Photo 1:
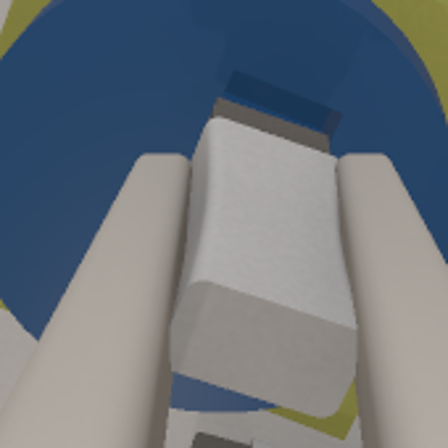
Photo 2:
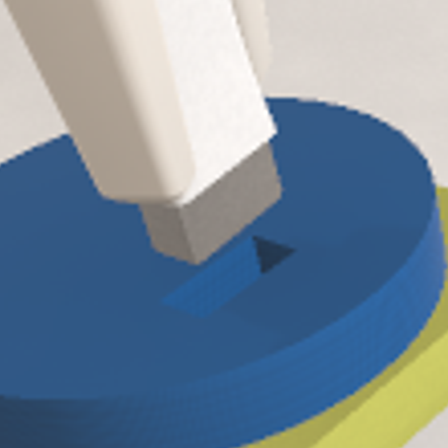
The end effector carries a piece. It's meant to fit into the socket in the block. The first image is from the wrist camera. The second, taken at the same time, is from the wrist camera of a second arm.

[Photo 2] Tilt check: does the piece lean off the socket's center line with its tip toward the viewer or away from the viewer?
away
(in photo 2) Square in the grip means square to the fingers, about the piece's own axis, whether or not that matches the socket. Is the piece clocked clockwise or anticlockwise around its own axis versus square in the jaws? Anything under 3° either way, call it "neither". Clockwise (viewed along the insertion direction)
clockwise
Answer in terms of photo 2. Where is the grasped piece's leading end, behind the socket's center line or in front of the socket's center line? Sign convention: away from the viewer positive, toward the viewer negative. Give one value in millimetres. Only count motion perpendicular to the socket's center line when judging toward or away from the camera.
+1.5
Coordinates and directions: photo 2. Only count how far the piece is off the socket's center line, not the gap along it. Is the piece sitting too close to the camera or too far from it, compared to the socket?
Too far
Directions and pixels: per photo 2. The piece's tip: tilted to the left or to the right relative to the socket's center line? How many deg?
right, 2°
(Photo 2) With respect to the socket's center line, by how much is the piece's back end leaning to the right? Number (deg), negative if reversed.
-2
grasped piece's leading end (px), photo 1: [263, 137]
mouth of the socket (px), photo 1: [278, 115]
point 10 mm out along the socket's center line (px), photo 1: [274, 152]
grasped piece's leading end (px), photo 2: [220, 224]
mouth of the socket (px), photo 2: [228, 275]
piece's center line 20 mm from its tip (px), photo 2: [171, 62]
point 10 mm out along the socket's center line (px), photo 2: [209, 196]
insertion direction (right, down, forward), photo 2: [0.15, 0.85, 0.51]
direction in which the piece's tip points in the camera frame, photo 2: [0.18, 0.82, 0.55]
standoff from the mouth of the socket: 5.6 mm
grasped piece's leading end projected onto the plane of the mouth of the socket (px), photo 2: [231, 267]
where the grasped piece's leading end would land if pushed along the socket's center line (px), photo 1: [266, 117]
